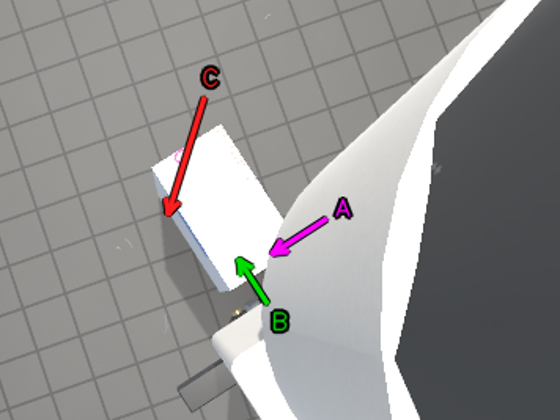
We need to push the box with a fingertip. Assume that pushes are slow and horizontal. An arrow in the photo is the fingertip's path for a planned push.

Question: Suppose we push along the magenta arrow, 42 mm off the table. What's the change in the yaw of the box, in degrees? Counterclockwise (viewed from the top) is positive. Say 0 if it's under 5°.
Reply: -24
